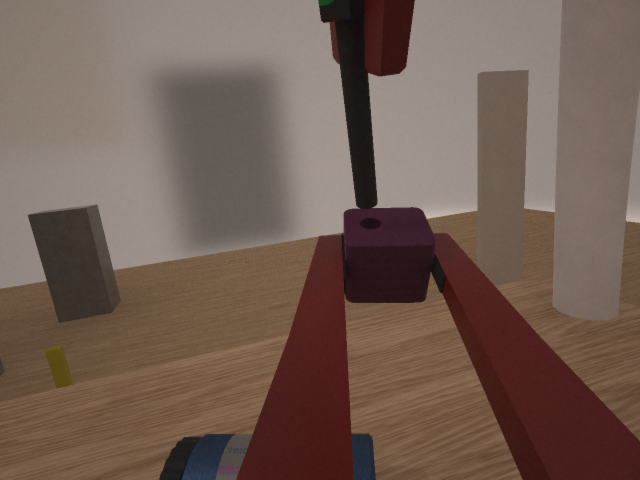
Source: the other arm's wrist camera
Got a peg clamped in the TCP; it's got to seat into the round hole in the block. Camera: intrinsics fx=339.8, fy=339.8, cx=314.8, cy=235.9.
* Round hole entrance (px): [370, 223]
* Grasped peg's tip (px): [366, 203]
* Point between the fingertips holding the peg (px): [364, 67]
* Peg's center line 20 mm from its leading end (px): [360, 133]
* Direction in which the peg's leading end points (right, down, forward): [0.17, 0.80, 0.57]
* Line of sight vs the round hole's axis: 58°
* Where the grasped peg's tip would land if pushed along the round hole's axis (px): [365, 225]
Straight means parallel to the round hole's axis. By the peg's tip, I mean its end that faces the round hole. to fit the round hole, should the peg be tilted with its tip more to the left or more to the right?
left
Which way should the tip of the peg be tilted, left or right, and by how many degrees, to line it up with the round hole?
Left, 7 degrees
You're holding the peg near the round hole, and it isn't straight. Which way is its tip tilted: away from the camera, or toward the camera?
away
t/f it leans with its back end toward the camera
true
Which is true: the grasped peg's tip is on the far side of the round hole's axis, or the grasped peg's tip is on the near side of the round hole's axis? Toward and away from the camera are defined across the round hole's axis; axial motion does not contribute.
Near side
